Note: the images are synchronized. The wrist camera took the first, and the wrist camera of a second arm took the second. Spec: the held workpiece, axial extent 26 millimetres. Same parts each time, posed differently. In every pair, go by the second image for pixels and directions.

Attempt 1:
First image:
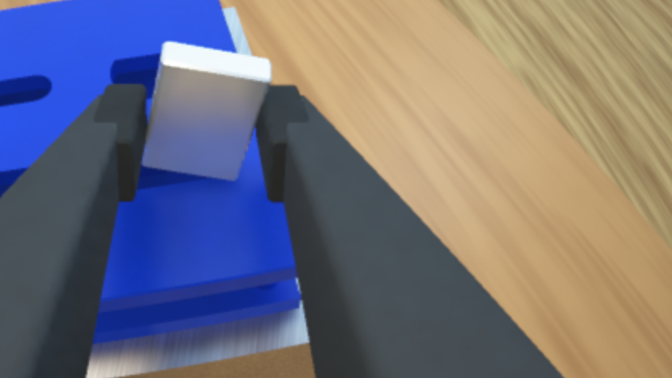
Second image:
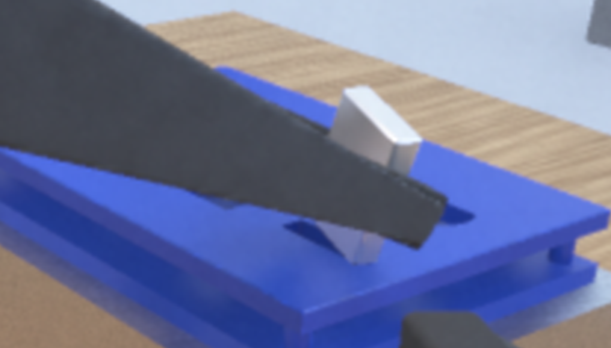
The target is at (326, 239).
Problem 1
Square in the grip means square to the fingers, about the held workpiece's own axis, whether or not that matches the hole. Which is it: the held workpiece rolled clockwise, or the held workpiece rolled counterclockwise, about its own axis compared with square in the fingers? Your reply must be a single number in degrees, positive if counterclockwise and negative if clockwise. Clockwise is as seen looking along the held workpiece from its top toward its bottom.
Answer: -2.7
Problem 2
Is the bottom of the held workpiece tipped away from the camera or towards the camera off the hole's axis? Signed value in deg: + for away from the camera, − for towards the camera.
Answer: 8.7
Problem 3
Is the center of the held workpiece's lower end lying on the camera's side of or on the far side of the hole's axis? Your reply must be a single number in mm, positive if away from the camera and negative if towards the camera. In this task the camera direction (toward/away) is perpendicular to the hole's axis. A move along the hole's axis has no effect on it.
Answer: -3.0
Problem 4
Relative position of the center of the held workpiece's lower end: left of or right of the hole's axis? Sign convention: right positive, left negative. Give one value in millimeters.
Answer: 2.4

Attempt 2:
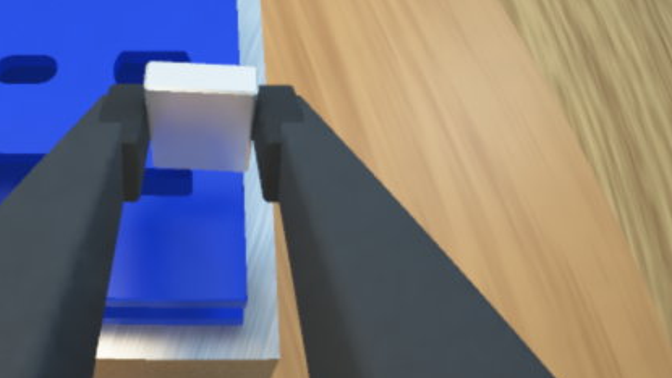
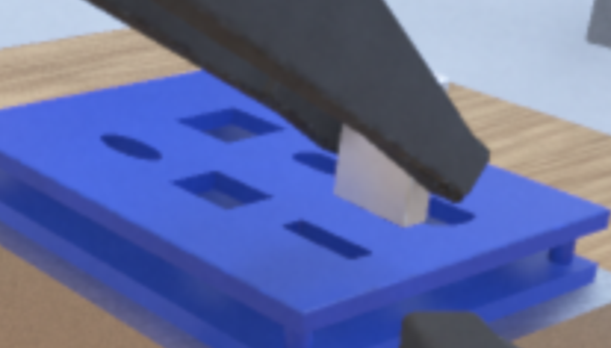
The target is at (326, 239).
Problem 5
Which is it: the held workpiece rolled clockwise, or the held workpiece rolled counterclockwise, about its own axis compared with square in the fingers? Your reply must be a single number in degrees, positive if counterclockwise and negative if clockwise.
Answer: -3.4
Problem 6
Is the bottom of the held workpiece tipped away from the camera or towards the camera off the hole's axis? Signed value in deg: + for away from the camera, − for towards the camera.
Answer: 0.0
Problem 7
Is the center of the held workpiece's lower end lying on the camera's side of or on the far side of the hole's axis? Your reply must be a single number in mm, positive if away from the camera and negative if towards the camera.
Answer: -7.4
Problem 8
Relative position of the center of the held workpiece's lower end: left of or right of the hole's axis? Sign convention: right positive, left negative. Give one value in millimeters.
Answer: 8.4

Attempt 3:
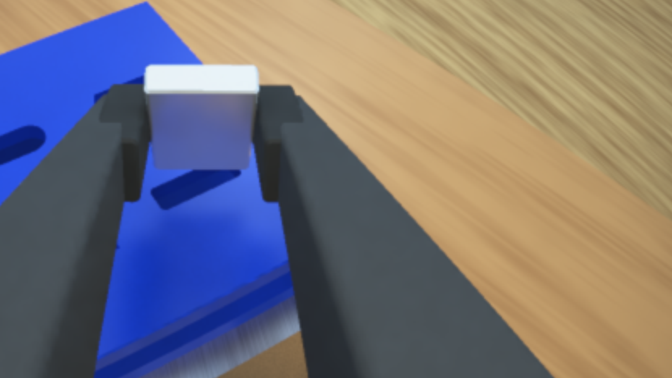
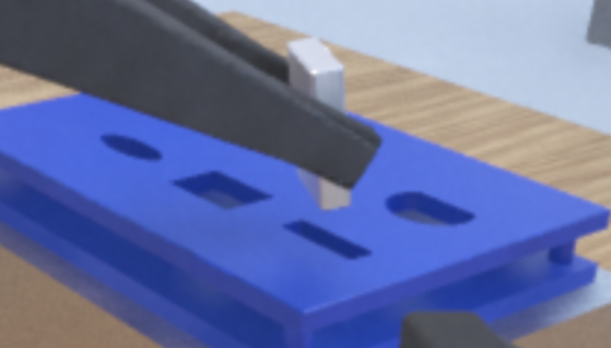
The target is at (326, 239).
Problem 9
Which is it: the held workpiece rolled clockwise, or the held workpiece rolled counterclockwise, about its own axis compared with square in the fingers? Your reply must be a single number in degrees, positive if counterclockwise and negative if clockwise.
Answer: 0.0
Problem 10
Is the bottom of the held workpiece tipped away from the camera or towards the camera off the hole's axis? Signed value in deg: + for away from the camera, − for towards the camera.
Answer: 3.7
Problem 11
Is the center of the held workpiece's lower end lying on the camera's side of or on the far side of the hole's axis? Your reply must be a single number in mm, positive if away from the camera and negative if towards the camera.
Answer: -1.6
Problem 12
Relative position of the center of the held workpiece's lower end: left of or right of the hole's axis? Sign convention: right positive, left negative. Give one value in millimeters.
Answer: -1.6
